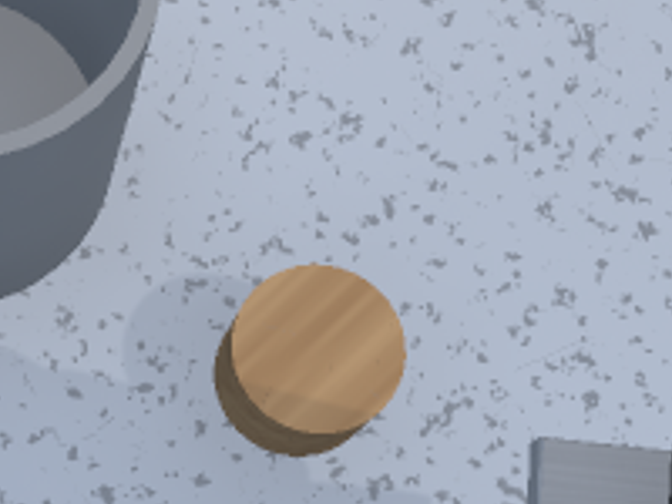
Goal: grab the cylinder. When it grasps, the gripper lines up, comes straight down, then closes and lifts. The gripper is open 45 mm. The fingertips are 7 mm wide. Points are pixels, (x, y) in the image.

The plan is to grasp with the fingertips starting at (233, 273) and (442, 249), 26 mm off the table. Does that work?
No
